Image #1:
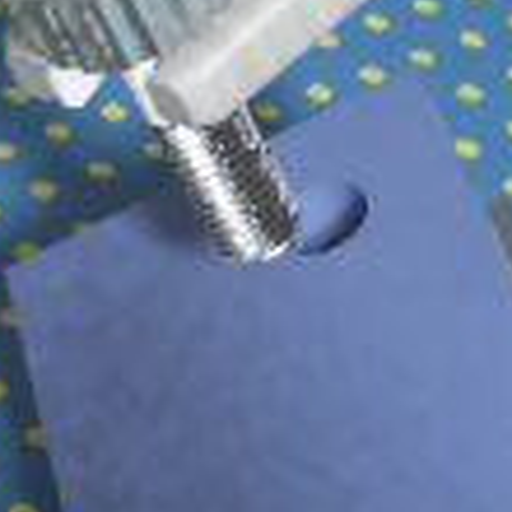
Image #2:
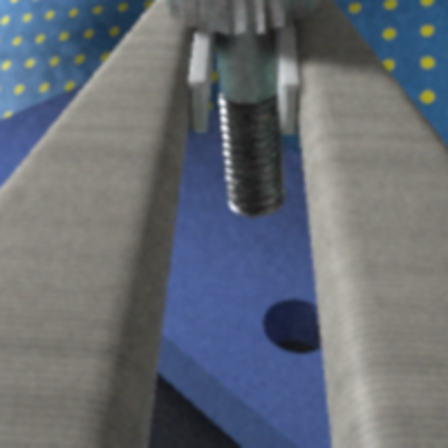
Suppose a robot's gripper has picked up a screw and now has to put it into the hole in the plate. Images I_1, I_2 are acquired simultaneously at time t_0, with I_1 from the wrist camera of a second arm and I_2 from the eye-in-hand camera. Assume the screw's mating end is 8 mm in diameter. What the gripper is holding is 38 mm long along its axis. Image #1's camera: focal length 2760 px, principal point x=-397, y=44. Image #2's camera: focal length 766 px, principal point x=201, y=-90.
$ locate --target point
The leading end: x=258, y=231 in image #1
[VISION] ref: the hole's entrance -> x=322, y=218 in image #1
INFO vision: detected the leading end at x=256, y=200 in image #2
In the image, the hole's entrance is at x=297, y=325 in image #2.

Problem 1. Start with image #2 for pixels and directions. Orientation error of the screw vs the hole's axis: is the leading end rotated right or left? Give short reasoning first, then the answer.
Leading end at x=256, y=200
20 mm back along its center line: x=247, y=70
If it were straight, that would be at x=259, y=67
The difference has a component of 11.4 px left
At about 7.73 px/mm, that's 11.4 / 7.73 = 1.5 mm
Its back end leans asin(1.5 / 20) = 4° that way, so its leading end points right
Final answer: Right
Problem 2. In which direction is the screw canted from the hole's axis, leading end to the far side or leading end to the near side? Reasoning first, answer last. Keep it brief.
Leading end at x=256, y=200
20 mm back along its center line: x=247, y=70
If it were straight, that would be at x=259, y=67
The difference has a component of 3.3 px to the near side
At about 3.59 px/mm, that's 3.3 / 3.59 = 0.9 mm
Its back end leans asin(0.9 / 20) = 3° that way, so its leading end points to the far side
Final answer: Far side
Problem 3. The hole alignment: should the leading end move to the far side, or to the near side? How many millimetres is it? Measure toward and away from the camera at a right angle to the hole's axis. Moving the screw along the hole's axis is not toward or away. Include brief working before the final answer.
Image #2: leading end at x=256, y=200, hole at x=297, y=325
Image #1: leading end at x=258, y=231, hole at x=322, y=218
Let g be the gap along the axis, d the offset away from image #2's camera, and s the offset to the right in image #2
s ≈ -5.8 mm
In image #2 it looks 14.5 mm out along the axis: 0.73 g + 0.69 d + 0.02 s = 14.5
In image #1 it looks 1.7 mm out along the axis: 0.75 g - 0.34 d + 0.57 s = 1.7
Solving: g = 11.0 mm, d = 9.5 mm
Final answer: 9.5 mm to the near side
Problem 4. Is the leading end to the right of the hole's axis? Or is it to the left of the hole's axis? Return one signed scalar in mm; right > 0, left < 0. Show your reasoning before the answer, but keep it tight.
Leading end at x=256, y=200, hole at x=297, y=325
Gap along the axis ≈ 11.1 mm
Pushed straight in, it lands at x=255, y=268
Its miss has a component of 43.3 px left
Scale that way ≈ 7.5 px/mm
Offset = 43.3 / 7.5 = 5.8 mm
Final answer: -5.8
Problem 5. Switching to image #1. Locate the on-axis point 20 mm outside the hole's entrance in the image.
x=229, y=72
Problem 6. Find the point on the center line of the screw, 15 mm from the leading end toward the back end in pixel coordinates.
x=199, y=115
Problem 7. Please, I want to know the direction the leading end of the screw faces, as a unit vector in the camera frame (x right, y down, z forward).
[0.47, 0.69, 0.55]
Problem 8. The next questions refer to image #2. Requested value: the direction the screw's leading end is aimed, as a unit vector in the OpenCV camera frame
[0.08, 0.95, 0.30]
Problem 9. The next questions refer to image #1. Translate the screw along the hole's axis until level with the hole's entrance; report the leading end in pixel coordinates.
x=311, y=311
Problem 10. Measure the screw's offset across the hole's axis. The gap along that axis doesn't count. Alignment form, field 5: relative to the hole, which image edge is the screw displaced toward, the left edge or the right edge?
Left edge
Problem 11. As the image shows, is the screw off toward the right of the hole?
No
